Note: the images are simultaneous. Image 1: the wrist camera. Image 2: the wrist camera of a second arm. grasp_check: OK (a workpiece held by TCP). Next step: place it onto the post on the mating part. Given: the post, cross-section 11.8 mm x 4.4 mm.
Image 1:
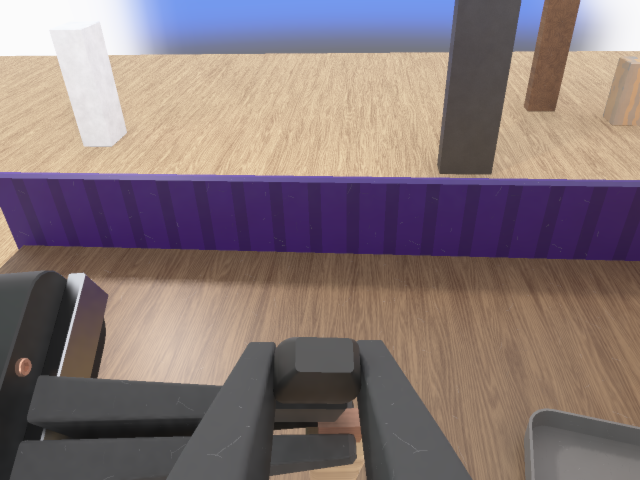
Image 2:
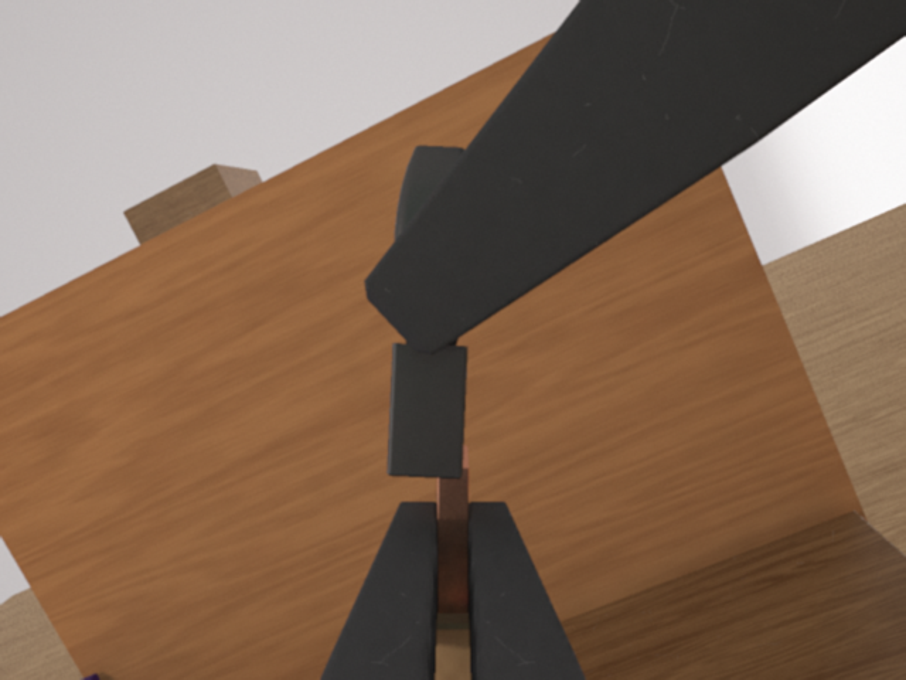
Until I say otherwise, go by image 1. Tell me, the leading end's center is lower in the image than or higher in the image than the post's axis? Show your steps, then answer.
Leading end at (302, 402), post at (341, 417)
Gap along the axis ≈ 1.3 mm
Pushed straight on, it lands at (302, 403)
Its miss has a component of 13.7 px toward the top of the picture
Scale that way ≈ 4.13 px/mm
Offset = 13.7 / 4.13 = 3.3 mm
So: Higher
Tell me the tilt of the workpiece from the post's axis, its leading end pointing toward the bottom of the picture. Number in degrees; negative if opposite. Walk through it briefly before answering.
Leading end at (302, 402)
30 mm back along its center line: (317, 370)
If it were straight, that would be at (298, 364)
The difference has a component of 6.3 px toward the bottom of the picture
At about 4.98 px/mm, that's 6.3 / 4.98 = 1.3 mm
Its rear end leans asin(1.3 / 30) = 2° that way, so its leading end points toward the top of the picture
So: -2
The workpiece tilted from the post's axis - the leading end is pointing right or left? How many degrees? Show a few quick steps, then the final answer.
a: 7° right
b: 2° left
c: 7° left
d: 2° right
Leading end at (302, 402)
30 mm back along its center line: (317, 370)
If it were straight, that would be at (298, 364)
The difference has a component of 18.6 px right
At about 5.07 px/mm, that's 18.6 / 5.07 = 3.7 mm
Its rear end leans asin(3.7 / 30) = 7° that way, so its leading end points left
So: c
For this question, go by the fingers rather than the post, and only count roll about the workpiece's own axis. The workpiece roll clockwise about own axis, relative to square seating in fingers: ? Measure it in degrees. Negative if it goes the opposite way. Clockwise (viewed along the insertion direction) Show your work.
Across its leading end, its midline runs from (269, 402) to (335, 402)
Square in the fingers, that would run from (269, 402) to (335, 402)
So it's rolled about 0°
So: 0
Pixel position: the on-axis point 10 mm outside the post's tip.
(343, 407)
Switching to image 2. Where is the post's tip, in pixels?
(452, 456)
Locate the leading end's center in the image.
(426, 466)
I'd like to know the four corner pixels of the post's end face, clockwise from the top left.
(438, 445), (467, 445), (469, 467), (436, 467)
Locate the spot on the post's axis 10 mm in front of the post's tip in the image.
(452, 388)
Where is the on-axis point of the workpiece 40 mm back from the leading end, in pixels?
(440, 165)
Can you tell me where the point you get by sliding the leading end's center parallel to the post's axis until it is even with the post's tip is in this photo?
(426, 476)
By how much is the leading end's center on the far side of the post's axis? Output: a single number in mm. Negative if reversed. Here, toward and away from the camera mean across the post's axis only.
-9.5
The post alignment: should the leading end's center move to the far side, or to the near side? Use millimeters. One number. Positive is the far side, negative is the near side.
9.5
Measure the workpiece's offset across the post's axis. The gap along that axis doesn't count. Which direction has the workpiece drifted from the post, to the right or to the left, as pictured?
It has drifted to the left.
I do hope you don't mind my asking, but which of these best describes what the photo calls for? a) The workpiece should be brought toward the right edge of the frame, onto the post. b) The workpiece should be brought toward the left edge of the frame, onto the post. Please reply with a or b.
a
